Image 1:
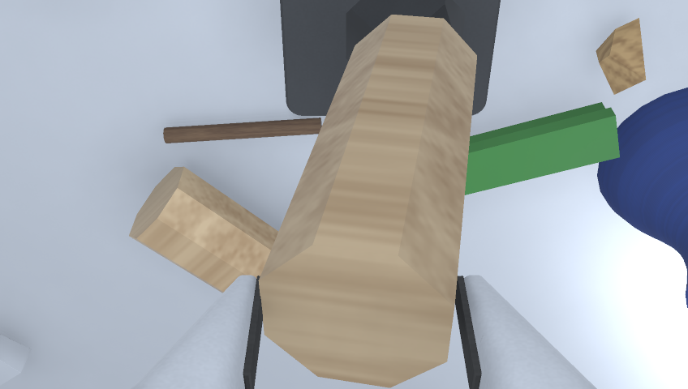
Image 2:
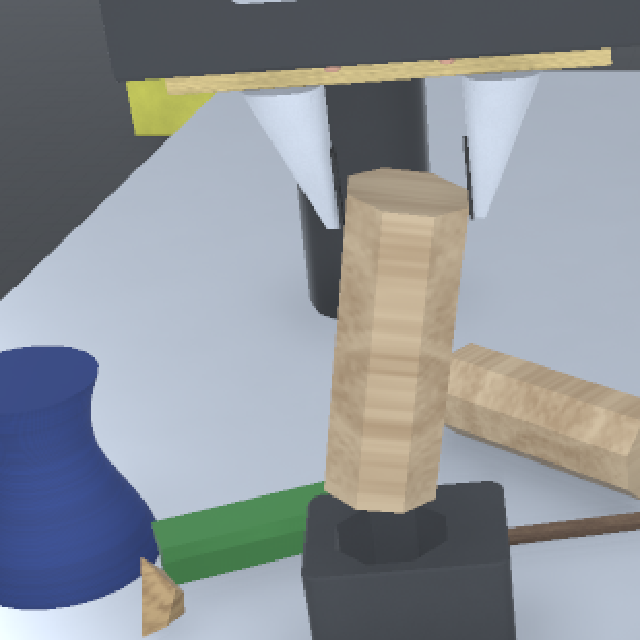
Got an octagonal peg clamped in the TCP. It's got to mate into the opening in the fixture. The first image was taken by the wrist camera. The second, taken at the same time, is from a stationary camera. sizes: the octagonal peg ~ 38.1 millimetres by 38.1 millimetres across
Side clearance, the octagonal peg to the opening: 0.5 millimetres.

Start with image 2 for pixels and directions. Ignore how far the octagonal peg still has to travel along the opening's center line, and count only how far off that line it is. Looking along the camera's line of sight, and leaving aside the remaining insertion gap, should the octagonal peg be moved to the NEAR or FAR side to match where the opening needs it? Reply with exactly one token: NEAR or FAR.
NEAR
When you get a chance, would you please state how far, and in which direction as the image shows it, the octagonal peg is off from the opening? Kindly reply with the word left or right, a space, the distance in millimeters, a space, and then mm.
left 1.7 mm
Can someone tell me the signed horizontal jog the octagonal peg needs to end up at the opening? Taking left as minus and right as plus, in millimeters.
+1.7 mm
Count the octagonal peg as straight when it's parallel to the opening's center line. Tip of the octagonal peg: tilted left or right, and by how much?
Left by 11°
